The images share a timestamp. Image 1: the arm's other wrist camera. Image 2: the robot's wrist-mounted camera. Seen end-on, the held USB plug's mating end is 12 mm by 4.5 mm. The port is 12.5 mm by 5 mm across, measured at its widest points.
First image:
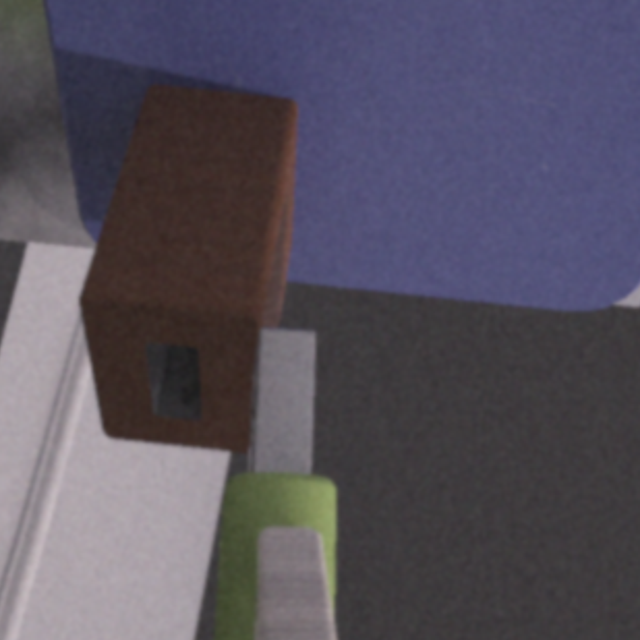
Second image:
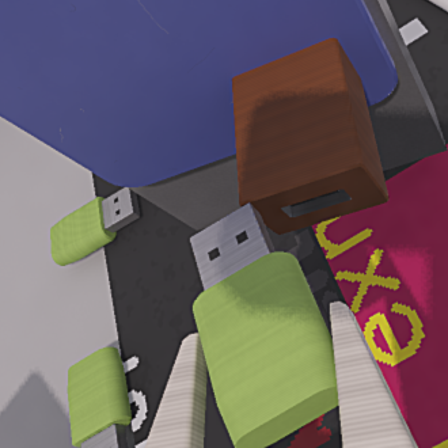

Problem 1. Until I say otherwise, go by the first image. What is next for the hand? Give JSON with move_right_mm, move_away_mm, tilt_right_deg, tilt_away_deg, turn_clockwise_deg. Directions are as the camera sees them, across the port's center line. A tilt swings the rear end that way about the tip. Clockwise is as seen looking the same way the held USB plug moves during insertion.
{"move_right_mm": -9.0, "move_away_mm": 14.5, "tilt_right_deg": -7, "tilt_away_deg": -17, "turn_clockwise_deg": -4}
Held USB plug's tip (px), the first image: [282, 351]
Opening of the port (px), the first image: [175, 383]
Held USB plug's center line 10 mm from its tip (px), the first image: [277, 469]
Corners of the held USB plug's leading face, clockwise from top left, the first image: [259, 326], [315, 329], [303, 373], [253, 371]
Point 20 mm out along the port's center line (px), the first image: [130, 579]
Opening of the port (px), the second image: [316, 203]
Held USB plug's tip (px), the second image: [225, 225]
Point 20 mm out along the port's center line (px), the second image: [332, 312]
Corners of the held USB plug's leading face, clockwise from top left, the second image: [188, 237], [249, 201], [260, 214], [202, 248]
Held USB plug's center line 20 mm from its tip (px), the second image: [260, 327]
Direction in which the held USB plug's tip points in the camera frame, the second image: [-0.35, -0.63, 0.70]
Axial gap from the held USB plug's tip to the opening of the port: 4.5 mm
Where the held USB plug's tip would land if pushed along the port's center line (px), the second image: [224, 202]
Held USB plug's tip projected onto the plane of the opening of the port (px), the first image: [288, 310]
